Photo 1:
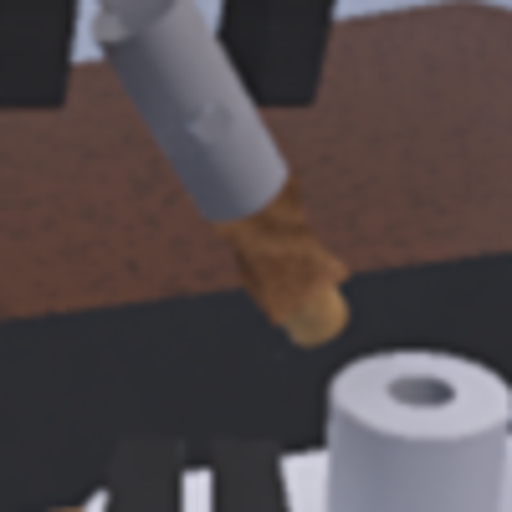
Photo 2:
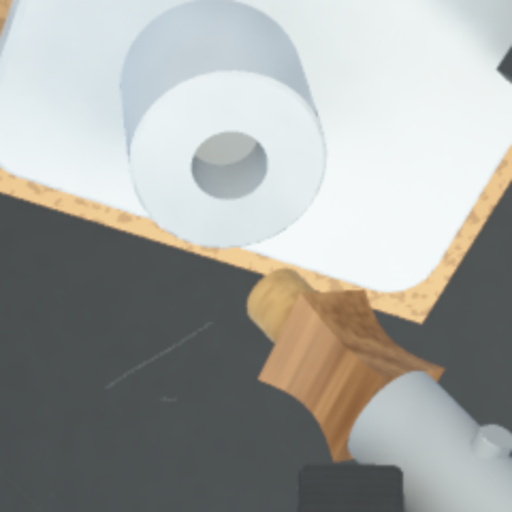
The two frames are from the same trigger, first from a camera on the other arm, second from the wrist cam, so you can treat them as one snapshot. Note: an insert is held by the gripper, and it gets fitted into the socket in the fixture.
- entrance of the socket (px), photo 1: [421, 391]
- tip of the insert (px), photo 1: [319, 324]
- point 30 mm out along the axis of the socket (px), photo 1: [444, 104]
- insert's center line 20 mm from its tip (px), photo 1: [235, 177]
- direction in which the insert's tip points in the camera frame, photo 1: [0.44, 0.63, 0.64]
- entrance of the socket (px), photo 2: [229, 166]
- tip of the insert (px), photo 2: [272, 293]
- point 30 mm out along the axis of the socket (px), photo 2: [272, 361]
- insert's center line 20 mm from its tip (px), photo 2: [398, 424]
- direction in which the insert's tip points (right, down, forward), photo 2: [-0.61, -0.68, 0.42]
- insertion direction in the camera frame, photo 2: [-0.17, -0.70, 0.69]
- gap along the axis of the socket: 4.8 mm
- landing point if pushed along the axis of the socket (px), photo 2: [265, 265]
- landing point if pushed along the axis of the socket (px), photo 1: [318, 365]
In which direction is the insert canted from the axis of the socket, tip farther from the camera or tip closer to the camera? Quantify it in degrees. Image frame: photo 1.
16 degrees farther
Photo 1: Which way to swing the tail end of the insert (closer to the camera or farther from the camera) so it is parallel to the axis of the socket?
farther
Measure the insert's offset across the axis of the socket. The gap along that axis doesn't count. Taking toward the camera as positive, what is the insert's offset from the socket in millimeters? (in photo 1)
-4.9 mm
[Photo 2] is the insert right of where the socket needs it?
yes
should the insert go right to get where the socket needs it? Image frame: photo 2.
no
